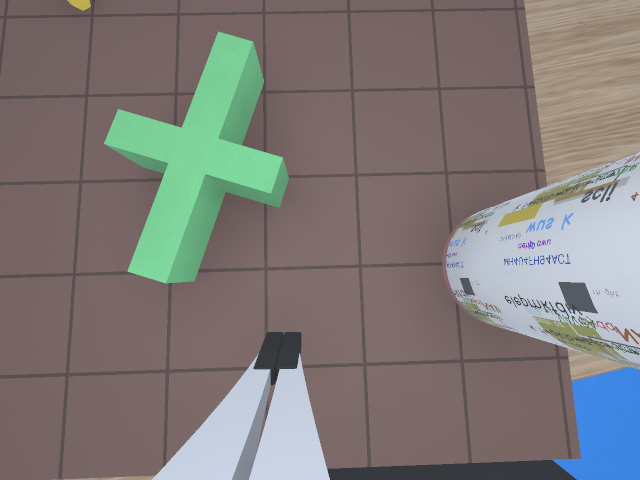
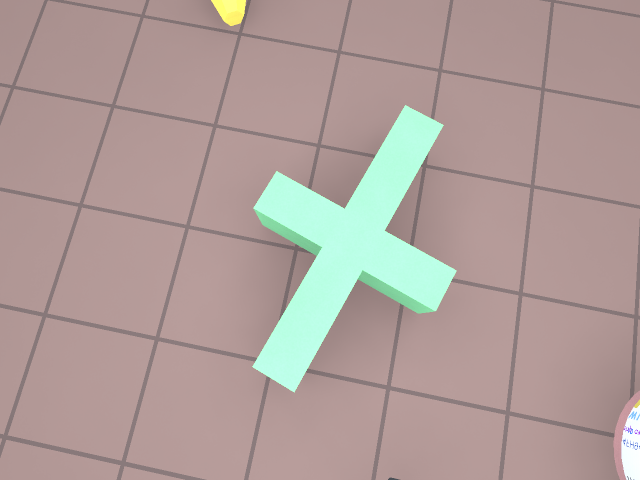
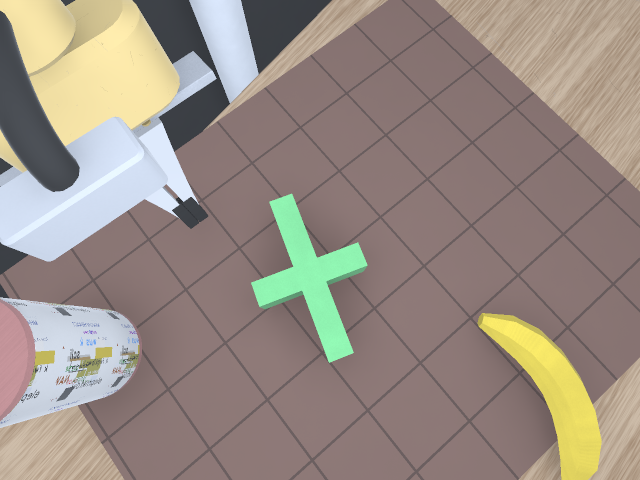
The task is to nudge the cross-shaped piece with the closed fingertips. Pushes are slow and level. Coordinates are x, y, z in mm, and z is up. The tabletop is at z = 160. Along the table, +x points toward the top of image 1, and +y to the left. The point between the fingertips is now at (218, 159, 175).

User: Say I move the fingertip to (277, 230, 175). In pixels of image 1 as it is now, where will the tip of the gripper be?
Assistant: (147, 220)

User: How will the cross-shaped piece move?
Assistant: It slides, and turns clockwise by about 30° (seen from above).

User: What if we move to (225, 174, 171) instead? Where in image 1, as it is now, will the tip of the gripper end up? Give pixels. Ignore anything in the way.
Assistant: (256, 322)

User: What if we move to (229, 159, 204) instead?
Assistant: (275, 327)
